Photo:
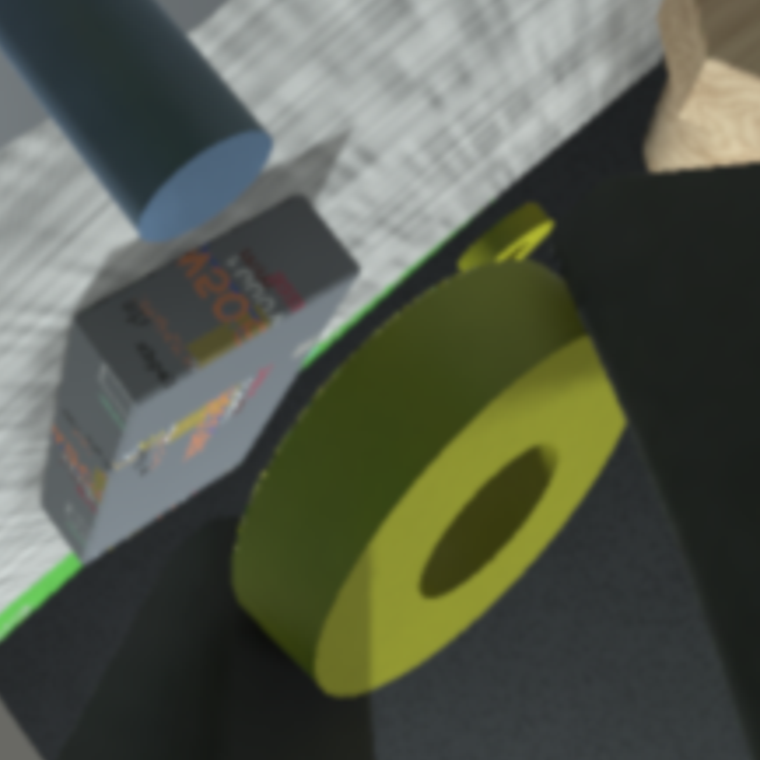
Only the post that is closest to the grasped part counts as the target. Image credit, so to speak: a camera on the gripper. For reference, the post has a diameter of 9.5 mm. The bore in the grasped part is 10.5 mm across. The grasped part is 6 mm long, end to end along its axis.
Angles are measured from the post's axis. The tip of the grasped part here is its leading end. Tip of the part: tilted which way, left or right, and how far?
10° to the left
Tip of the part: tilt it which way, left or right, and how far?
10° to the right
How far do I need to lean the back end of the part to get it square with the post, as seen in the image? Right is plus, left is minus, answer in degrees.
-10°
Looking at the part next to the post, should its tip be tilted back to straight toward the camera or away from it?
Its tip should be tilted back toward the camera.
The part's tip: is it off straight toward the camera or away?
Away, by 18°.
